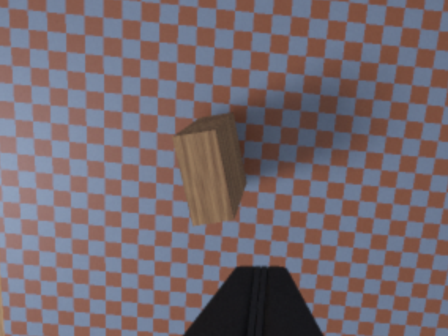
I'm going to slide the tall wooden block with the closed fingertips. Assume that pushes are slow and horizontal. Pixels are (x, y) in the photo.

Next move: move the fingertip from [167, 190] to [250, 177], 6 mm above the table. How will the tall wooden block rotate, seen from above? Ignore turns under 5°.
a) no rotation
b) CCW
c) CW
b
